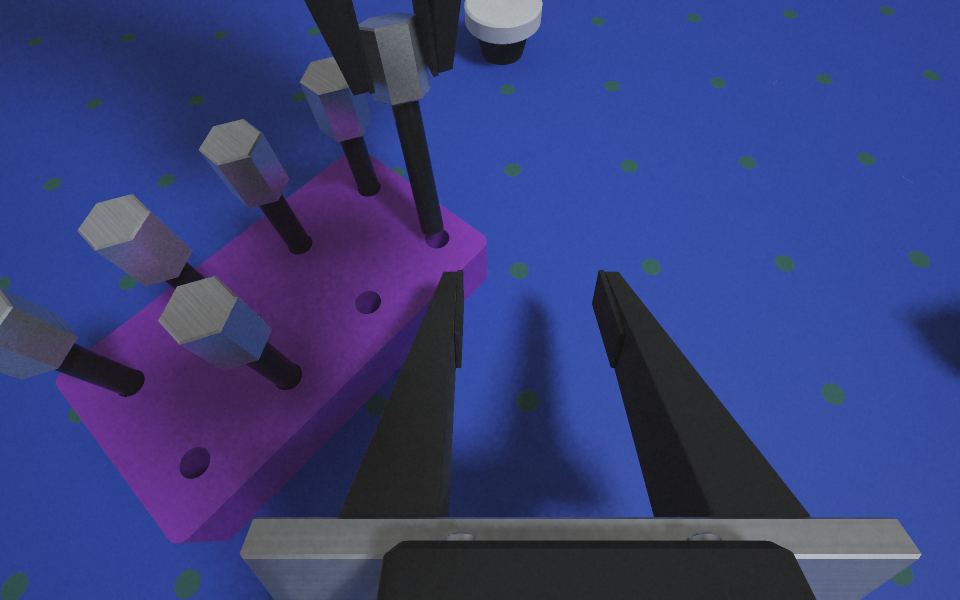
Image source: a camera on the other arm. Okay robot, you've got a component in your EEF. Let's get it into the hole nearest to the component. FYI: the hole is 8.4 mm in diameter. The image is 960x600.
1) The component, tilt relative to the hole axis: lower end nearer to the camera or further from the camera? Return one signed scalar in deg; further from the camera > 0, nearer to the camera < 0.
-20.7

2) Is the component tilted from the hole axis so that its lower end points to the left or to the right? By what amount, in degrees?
1.2° right

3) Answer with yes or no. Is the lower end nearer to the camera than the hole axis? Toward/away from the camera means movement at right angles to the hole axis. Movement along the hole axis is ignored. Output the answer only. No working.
No

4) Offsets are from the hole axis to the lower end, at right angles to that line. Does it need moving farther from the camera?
No.

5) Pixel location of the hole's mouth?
(437, 238)

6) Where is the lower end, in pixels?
(432, 228)

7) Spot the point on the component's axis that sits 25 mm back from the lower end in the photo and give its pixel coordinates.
(417, 158)

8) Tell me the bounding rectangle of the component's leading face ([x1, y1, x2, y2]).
[421, 221, 443, 234]

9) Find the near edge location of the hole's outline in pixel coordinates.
(439, 248)

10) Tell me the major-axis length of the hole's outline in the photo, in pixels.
24

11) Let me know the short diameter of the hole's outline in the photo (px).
20

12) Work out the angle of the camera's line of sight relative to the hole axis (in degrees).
35.0

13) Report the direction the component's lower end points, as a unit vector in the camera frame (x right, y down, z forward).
[0.11, 0.72, 0.68]

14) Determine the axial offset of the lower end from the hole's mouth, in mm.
5

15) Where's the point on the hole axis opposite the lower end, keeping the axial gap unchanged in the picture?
(435, 229)

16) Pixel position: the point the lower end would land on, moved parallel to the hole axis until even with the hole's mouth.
(434, 237)

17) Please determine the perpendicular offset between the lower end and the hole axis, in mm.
1
